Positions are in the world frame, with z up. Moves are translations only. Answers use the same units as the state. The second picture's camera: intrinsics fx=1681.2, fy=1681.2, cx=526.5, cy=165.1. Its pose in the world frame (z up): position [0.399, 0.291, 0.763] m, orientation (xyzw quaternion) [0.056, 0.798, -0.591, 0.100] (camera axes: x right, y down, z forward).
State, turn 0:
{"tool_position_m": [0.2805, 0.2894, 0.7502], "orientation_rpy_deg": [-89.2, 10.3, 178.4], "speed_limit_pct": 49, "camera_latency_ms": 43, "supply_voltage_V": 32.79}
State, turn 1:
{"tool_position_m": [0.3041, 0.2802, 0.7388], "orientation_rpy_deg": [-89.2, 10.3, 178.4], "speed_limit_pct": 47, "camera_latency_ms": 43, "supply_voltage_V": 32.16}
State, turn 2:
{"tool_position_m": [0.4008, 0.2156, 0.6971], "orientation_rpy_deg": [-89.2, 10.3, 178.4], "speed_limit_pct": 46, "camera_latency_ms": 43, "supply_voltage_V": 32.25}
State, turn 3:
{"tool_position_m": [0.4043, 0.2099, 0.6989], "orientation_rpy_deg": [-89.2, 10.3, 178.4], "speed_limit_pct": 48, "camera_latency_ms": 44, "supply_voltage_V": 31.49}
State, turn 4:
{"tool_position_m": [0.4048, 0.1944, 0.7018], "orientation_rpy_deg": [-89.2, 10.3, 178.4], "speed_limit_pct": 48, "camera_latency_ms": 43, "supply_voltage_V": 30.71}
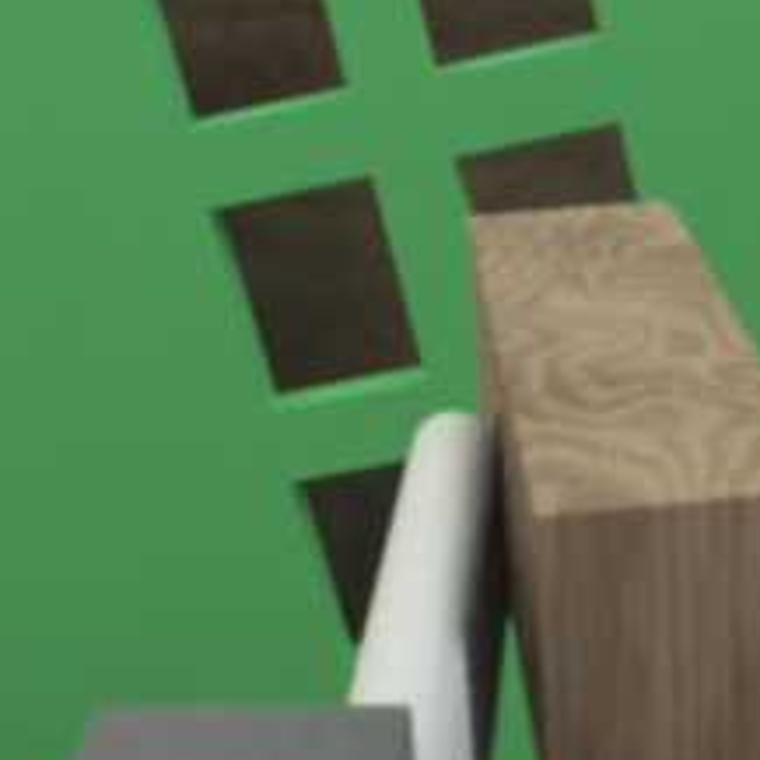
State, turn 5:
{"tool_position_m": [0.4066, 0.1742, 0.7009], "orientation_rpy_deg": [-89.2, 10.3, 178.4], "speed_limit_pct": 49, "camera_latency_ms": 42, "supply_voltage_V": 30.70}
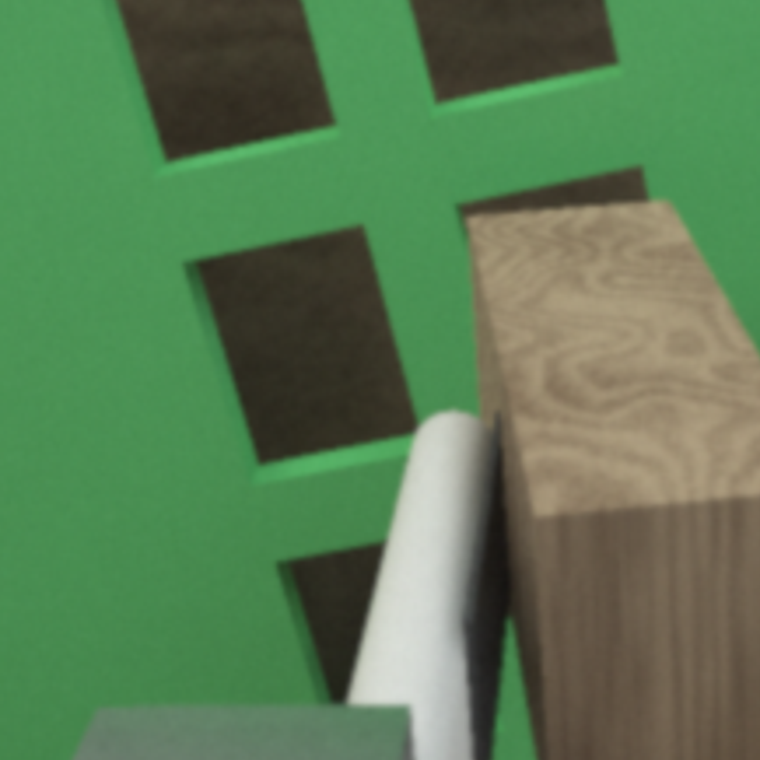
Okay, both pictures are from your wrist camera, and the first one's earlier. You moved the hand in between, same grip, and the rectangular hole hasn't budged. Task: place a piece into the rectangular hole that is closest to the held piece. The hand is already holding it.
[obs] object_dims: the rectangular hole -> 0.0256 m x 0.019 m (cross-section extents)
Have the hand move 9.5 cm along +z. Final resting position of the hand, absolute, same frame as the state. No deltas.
[0.4066, 0.1742, 0.7959]
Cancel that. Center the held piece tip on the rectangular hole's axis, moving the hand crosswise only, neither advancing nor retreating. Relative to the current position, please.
[0.0002, 0.0000, -0.0014]
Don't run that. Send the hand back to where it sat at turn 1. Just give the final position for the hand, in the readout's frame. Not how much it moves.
[0.3041, 0.2802, 0.7388]
